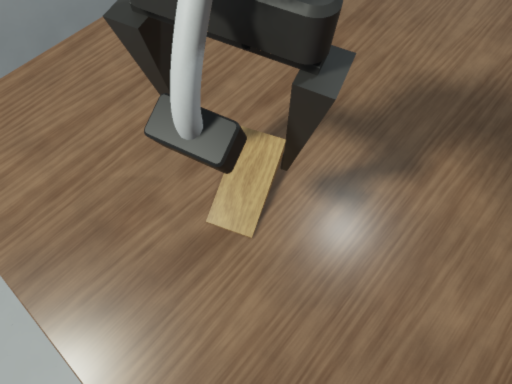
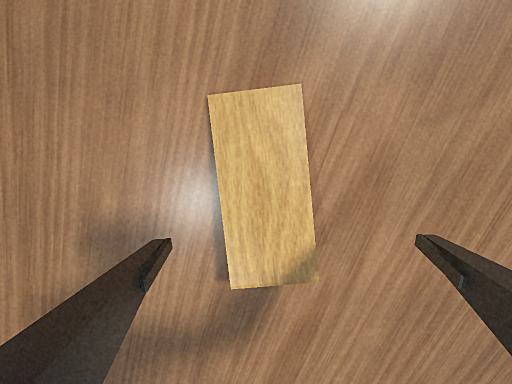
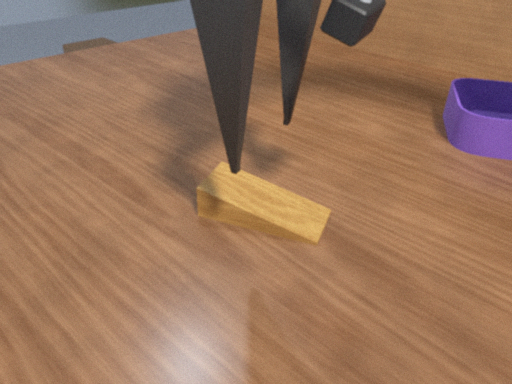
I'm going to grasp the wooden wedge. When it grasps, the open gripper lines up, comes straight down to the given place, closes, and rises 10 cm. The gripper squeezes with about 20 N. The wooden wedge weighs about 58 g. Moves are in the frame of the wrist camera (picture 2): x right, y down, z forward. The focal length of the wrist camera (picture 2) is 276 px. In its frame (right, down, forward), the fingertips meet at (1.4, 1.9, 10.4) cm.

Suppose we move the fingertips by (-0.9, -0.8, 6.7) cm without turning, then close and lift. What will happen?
It's held firmly, and lifts cleanly.

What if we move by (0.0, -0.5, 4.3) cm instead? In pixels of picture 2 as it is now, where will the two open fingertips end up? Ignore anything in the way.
(196, 218) and (367, 215)

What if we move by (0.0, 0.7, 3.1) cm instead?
(191, 245) and (377, 242)

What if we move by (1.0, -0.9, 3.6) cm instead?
(212, 212) and (392, 209)

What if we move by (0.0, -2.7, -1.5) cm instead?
(158, 170) and (441, 163)

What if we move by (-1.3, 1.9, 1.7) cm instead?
(154, 279) and (361, 276)
